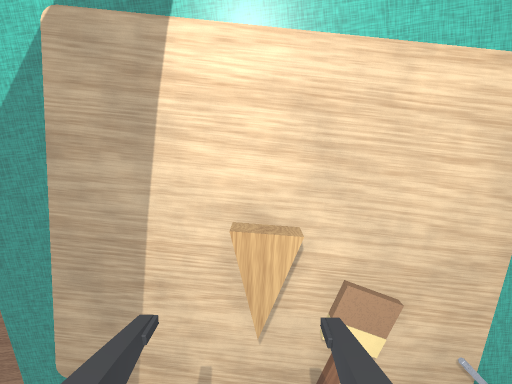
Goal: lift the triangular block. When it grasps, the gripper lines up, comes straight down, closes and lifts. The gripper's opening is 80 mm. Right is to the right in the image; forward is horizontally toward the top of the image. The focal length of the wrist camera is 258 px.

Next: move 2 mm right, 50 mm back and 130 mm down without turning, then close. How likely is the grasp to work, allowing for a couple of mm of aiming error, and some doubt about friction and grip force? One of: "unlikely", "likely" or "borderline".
borderline

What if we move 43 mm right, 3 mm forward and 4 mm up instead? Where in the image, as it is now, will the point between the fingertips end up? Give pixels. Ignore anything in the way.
(328, 320)

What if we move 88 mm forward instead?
(236, 138)

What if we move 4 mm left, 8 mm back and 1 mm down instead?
(232, 332)
